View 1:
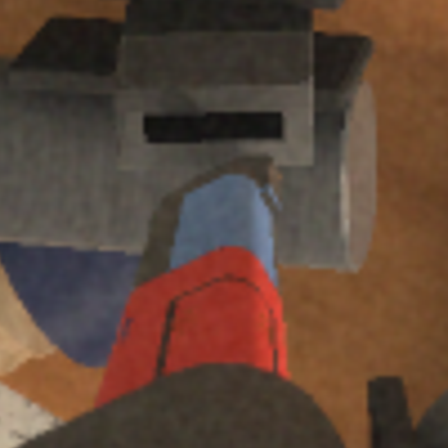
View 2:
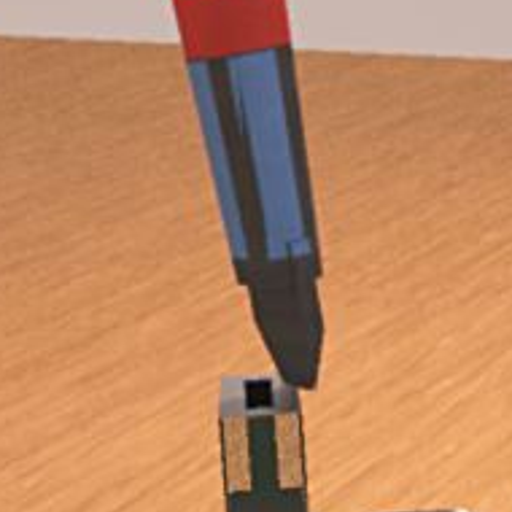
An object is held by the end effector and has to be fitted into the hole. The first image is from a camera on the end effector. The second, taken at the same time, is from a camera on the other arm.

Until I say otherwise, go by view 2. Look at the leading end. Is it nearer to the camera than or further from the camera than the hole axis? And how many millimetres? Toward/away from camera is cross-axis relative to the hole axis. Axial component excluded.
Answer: Further, 0.3 mm
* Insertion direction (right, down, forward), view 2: [0.07, 0.99, 0.15]

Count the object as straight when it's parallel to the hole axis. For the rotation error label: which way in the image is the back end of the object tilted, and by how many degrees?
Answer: Left, 6°

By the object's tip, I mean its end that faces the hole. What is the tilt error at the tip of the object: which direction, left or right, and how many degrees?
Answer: Right, 6°
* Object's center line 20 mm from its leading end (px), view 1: (206, 285)

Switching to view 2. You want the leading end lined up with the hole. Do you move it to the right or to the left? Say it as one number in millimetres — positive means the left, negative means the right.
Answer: 2.9

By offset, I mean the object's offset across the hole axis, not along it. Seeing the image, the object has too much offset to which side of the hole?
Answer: The right
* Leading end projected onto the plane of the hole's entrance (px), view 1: (219, 169)
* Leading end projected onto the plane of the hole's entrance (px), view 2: (299, 389)

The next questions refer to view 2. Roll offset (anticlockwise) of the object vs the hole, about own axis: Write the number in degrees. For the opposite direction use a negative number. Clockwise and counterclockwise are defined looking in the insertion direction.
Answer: 25

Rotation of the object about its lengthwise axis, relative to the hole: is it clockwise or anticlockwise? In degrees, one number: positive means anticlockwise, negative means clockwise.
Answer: 25
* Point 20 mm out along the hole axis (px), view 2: (238, 109)
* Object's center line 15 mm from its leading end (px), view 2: (261, 177)
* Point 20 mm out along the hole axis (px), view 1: (202, 273)
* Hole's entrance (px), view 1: (213, 127)
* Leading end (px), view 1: (219, 171)
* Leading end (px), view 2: (299, 386)
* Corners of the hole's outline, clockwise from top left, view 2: (244, 380), (271, 378), (274, 407), (245, 409)
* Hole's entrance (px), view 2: (258, 393)

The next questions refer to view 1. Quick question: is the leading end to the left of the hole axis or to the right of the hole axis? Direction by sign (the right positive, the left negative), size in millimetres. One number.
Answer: 0.5

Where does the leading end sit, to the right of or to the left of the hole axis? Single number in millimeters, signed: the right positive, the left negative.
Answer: 0.5

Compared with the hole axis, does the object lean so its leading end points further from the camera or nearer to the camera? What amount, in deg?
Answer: Further, 6°

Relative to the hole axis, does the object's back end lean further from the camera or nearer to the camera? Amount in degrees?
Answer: Nearer, 6°
